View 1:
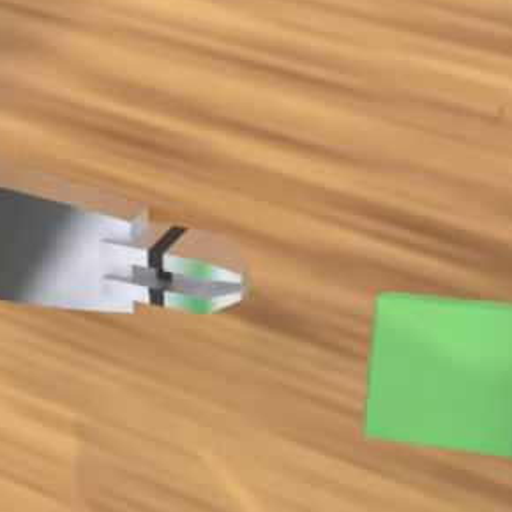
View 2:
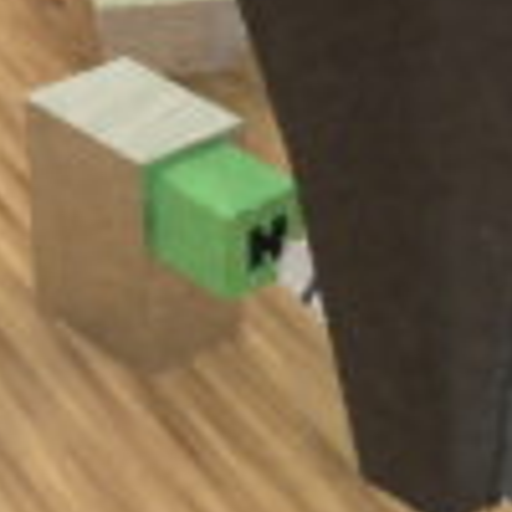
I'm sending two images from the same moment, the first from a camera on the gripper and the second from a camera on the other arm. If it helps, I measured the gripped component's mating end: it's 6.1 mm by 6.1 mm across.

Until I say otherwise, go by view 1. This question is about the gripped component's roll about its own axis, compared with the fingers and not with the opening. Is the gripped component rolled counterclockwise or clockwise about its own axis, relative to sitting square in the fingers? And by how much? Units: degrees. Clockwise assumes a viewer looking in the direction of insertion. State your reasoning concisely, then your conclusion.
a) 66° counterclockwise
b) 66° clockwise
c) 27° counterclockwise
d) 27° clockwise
Across its tip, its midline runs from [246, 293] to [246, 269]
Square in the fingers, that would run from [244, 295] to [249, 267]
So it's rolled about 27° clockwise
So: d
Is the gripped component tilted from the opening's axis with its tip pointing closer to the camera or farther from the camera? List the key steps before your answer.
Tip at [246, 281]
20 mm back along its center line: [70, 245]
If it were straight, that would be at [59, 264]
The difference has a component of 7.0 px farther from the camera
At about 3.48 px/mm, that's 7.0 / 3.48 = 2.0 mm
Its tail end leans asin(2.0 / 20) = 6° that way, so its tip points closer to the camera
So: Closer
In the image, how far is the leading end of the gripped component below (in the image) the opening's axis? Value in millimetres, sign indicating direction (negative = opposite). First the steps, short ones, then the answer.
Tip at [246, 281], opening at [375, 361]
Gap along the axis ≈ 12.2 mm
Pushed straight in, it lands at [373, 293]
Its miss has a component of 67.1 px up in the image
Scale that way ≈ 10.18 px/mm
Offset = 67.1 / 10.18 = 6.6 mm
So: -6.6
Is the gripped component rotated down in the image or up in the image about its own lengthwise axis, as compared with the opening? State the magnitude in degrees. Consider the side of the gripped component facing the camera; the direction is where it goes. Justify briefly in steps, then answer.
Across its tip, its midline runs from [246, 293] to [246, 269]
Matched to the opening, that would run from [243, 295] to [249, 267]
So it's rolled about 28° down in the image
So: Down, 28°
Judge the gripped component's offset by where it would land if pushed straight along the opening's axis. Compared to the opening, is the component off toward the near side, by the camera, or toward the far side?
Toward the near side, 8.1 mm.
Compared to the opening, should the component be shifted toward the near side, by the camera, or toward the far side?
Toward the far side, 8.1 mm.
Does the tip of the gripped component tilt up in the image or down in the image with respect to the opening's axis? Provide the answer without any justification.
Down
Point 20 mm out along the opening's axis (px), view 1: [185, 339]
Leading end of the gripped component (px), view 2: [290, 249]
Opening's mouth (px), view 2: [266, 243]
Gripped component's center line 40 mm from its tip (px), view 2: [495, 427]
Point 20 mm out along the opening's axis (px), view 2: [370, 304]
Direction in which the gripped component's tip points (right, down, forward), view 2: [-0.57, -0.52, 0.63]
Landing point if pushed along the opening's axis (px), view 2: [227, 212]
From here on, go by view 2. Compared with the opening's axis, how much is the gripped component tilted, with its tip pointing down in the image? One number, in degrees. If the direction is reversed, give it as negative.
-8
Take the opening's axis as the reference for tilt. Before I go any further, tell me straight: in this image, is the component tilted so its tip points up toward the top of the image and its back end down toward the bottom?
Yes
